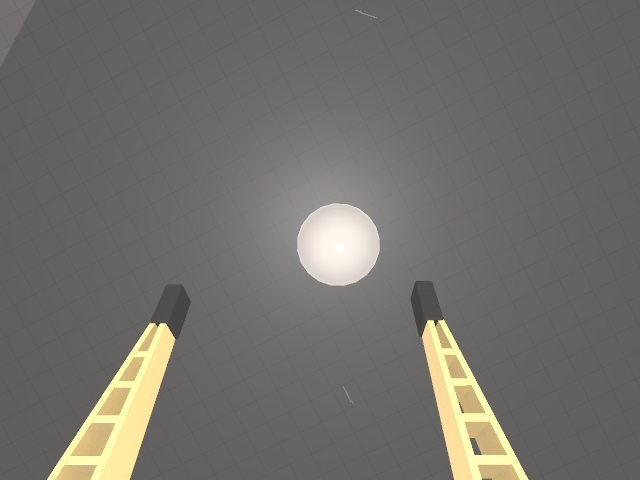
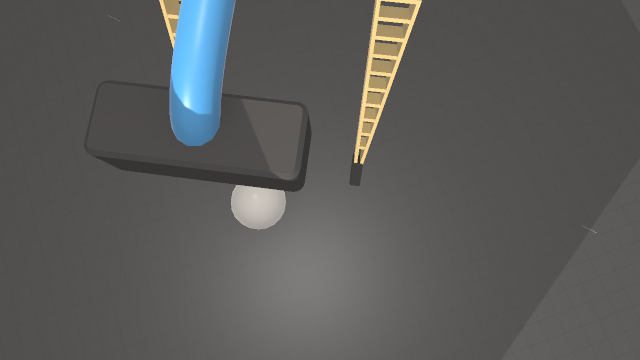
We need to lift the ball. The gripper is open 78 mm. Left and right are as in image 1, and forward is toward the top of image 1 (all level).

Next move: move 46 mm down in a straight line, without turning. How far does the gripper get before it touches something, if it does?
About 37 mm
